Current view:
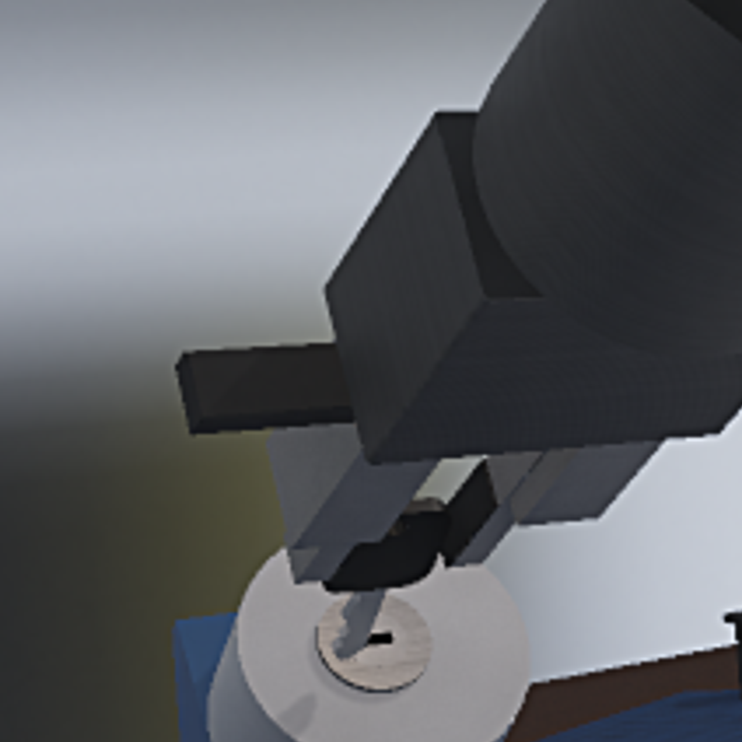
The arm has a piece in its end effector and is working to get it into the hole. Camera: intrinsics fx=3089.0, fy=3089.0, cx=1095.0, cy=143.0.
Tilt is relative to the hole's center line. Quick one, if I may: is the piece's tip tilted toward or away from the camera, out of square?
Toward
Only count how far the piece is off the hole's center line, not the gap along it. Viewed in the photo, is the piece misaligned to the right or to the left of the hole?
Left
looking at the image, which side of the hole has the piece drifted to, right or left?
left
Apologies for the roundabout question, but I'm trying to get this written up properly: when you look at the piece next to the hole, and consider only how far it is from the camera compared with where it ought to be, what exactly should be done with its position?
Move it farther from the camera
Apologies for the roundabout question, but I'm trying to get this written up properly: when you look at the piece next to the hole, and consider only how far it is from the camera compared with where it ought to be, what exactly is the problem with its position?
It's too close to the camera
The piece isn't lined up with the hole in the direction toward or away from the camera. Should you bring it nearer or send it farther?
Farther
